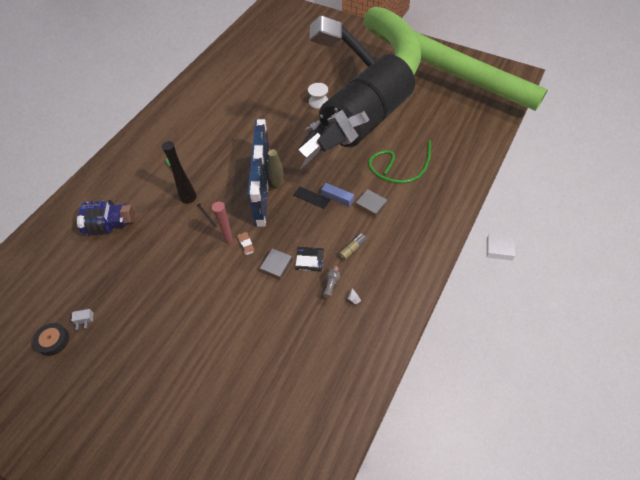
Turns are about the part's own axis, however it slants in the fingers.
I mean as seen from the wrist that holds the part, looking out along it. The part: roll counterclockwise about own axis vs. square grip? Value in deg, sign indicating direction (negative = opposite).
-24
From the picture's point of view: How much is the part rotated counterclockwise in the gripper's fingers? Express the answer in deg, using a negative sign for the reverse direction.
24
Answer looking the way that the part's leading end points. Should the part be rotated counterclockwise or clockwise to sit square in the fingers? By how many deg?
24 degrees counterclockwise
